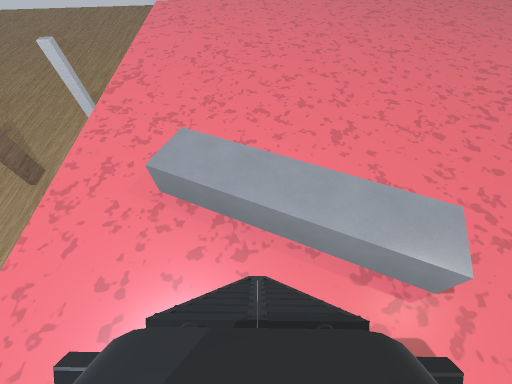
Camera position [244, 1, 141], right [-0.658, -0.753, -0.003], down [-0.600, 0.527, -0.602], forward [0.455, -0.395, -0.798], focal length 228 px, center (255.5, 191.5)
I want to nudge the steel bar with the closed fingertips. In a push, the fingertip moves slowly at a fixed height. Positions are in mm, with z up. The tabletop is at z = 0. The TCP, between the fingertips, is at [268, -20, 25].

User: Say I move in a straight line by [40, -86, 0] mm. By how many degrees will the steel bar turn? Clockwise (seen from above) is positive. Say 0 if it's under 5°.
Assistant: -28
